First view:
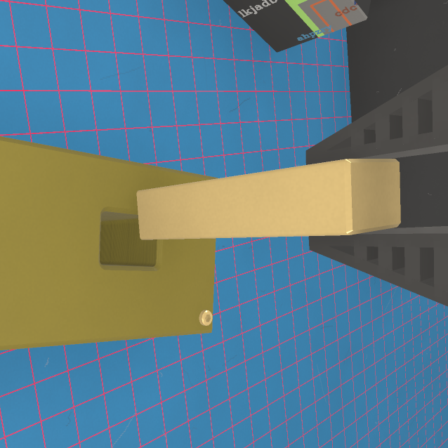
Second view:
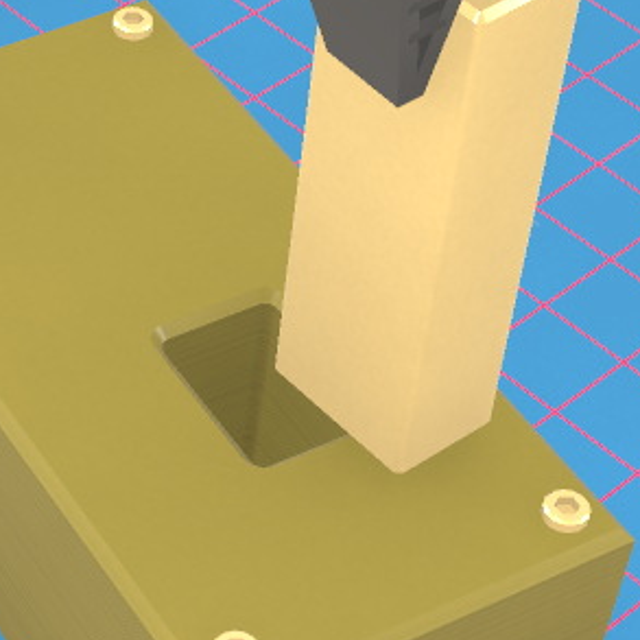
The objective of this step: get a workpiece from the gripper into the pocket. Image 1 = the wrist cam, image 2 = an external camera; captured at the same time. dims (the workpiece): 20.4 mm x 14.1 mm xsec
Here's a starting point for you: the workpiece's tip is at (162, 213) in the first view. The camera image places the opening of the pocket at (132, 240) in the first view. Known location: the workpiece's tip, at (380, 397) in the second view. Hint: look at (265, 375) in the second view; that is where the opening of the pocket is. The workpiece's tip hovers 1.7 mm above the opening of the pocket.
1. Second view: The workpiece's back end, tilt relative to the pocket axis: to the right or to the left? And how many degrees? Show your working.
Tip at (380, 397)
30 mm back along its center line: (415, 190)
If it were straight, that would be at (419, 194)
The difference has a component of 4.5 px to the left
At about 10.01 px/mm, that's 4.5 / 10.01 = 0.4 mm
Its back end leans asin(0.4 / 30) = 1° that way, so its tip points to the right
Answer: 1° left

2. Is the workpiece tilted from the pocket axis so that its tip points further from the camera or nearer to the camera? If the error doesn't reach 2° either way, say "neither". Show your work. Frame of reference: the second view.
Tip at (380, 397)
30 mm back along its center line: (415, 190)
If it were straight, that would be at (419, 194)
The difference has a component of 3.3 px further from the camera
At about 6.63 px/mm, that's 3.3 / 6.63 = 0.5 mm
Its back end leans asin(0.5 / 30) = 1° that way, so its tip points nearer to the camera
Answer: neither

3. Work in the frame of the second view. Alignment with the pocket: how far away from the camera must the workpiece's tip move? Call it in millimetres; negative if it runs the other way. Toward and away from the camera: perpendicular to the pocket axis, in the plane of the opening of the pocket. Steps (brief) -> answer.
The second view: tip at (380, 397), pocket at (265, 375)
The first view: tip at (162, 213), pocket at (132, 240)
Let g be the gap along the axis, d the offset away from the second view's camera, and s the offset to the right in the second view
s ≈ 12.9 mm
In the second view it looks -0.7 mm out along the axis: 0.69 g + 0.72 d - 0.02 s = -0.7
In the first view it looks 9.1 mm out along the axis: 0.65 g - 0.55 d + 0.53 s = 9.1
Solving: g = 1.6 mm, d = -2.2 mm
Answer: 2.2

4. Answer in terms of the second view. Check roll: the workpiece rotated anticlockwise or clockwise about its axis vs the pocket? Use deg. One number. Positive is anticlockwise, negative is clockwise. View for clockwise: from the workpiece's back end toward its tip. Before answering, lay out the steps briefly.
Across its tip, its midline runs from (323, 348) to (440, 448)
Matched to the pocket, that would run from (333, 343) to (430, 453)
So it's rolled about 8° anticlockwise
Answer: 8
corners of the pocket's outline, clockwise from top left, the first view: (104, 210), (160, 216), (158, 267), (102, 265)
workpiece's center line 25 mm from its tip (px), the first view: (229, 207)
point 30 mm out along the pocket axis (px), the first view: (214, 238)
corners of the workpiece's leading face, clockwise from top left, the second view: (280, 371), (365, 324), (482, 423), (397, 473)
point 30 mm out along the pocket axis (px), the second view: (294, 173)
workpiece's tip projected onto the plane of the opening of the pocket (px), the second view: (378, 407)
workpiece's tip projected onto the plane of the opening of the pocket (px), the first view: (158, 213)

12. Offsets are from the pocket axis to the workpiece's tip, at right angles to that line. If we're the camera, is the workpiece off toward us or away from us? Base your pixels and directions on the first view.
away from us

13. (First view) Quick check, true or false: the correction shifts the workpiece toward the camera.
True
